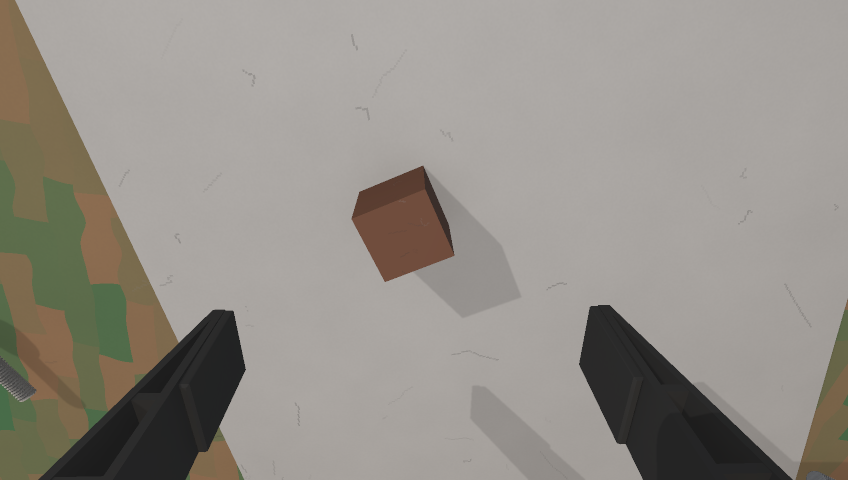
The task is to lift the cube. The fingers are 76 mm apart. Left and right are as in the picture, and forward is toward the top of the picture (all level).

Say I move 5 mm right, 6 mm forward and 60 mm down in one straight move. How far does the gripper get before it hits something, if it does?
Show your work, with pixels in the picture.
Path of the gripper's tip: (413, 337) to (428, 209)
Height above the table: 54 mm to -6 mm
After 56 mm, a finger hits the table at (548, 193).
Answer: About 56 mm

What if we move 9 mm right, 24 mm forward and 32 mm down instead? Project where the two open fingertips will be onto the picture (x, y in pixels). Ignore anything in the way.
(299, 186) and (588, 184)

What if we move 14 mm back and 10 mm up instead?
(235, 421) and (589, 415)

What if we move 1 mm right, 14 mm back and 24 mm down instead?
(280, 327) and (550, 324)
